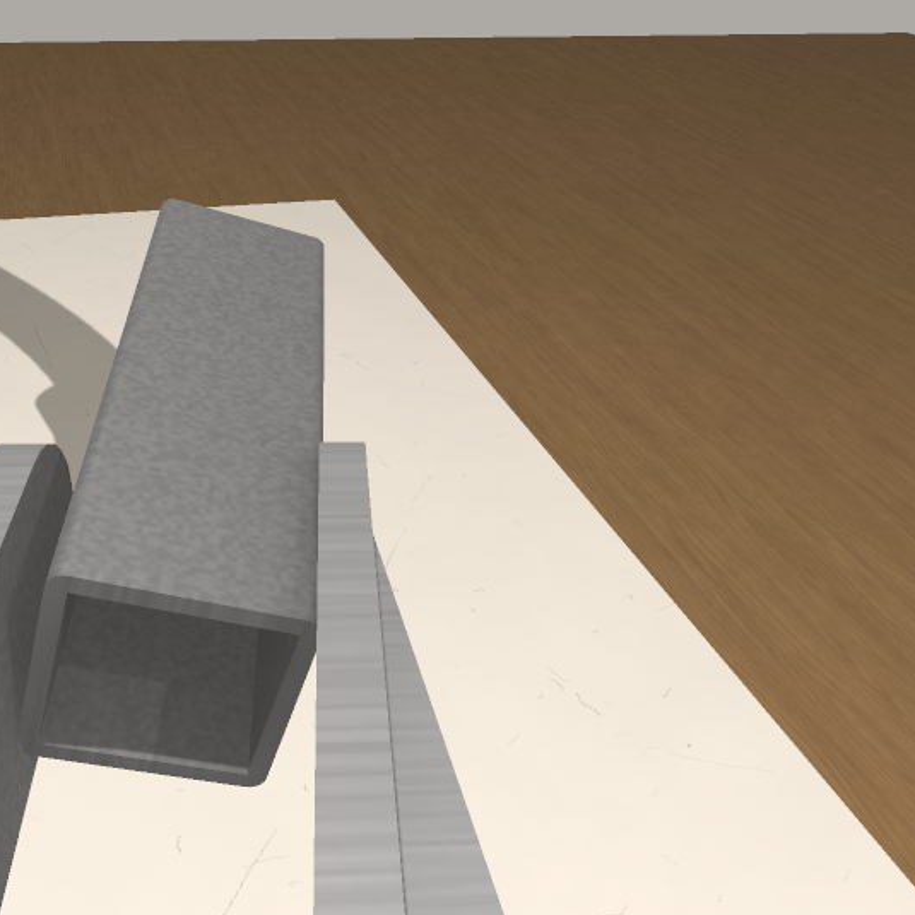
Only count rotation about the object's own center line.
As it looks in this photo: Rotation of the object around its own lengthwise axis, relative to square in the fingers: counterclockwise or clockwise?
clockwise
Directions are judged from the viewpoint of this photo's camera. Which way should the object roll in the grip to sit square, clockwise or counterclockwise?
counterclockwise
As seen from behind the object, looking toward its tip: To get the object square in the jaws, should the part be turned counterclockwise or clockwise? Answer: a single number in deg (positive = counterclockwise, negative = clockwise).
16
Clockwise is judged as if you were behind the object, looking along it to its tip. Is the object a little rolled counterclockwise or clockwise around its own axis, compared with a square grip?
clockwise
